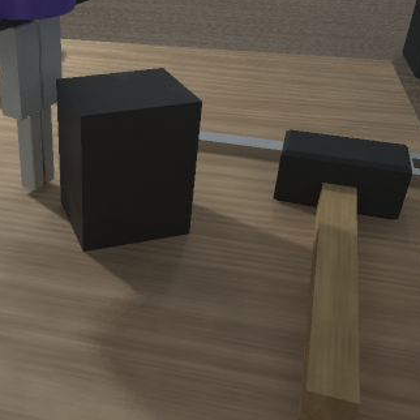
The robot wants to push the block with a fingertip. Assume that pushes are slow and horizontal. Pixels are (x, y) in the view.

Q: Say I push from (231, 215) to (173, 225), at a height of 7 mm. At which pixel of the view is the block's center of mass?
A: (123, 157)

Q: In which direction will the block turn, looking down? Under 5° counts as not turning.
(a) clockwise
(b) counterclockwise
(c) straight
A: a
